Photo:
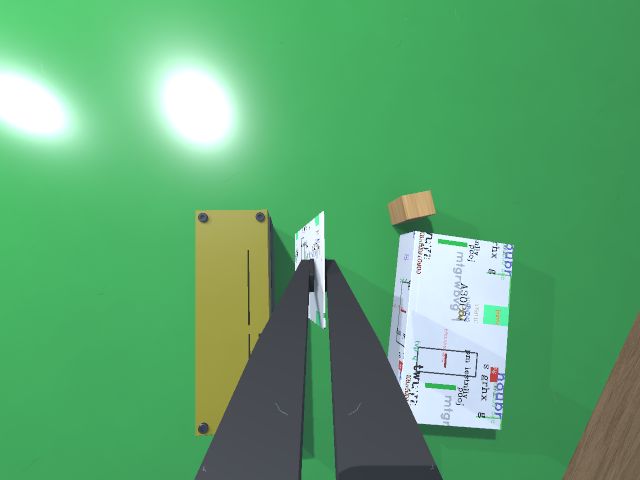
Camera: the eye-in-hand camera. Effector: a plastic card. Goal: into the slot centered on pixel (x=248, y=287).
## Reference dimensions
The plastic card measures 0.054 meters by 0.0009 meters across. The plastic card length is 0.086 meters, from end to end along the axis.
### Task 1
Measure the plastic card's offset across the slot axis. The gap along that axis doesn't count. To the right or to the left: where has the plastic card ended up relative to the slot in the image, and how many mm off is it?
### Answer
To the right, 34 mm
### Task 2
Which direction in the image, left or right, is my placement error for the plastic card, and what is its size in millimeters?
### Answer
Right, 34 mm
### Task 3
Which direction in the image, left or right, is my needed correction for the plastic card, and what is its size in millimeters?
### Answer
Left, 34 mm
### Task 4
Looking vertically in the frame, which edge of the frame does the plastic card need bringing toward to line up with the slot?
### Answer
The bottom edge
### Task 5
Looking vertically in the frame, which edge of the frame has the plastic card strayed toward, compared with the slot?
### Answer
The top edge
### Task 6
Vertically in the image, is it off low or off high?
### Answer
High
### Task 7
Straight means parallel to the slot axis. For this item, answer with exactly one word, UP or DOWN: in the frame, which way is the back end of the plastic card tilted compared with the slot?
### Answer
UP
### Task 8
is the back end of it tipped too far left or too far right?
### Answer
right
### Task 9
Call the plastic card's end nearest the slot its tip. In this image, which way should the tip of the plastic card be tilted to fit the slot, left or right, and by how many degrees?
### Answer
Right, 7 degrees
